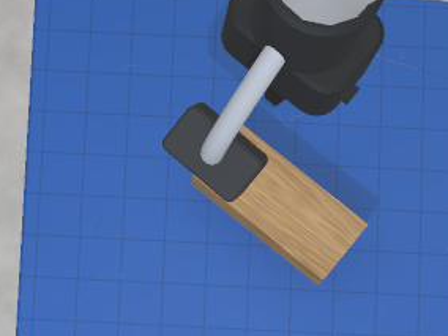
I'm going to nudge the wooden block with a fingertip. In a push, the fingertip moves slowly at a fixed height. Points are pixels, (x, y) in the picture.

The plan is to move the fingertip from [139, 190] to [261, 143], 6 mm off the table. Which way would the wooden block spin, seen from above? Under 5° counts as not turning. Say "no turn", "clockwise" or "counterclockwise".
clockwise
